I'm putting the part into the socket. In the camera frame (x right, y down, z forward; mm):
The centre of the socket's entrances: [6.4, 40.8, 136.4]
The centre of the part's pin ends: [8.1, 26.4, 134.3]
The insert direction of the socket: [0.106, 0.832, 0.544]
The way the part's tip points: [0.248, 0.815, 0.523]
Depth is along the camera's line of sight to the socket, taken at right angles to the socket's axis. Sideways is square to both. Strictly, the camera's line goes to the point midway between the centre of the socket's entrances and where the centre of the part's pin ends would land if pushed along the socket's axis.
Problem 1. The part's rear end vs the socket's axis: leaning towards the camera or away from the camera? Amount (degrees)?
1° away
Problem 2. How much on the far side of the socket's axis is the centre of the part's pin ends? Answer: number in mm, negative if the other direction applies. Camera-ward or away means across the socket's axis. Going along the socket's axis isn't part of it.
+5.9
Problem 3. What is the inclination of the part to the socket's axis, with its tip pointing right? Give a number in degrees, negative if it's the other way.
+8
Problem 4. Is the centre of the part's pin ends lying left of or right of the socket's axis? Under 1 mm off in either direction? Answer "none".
Right
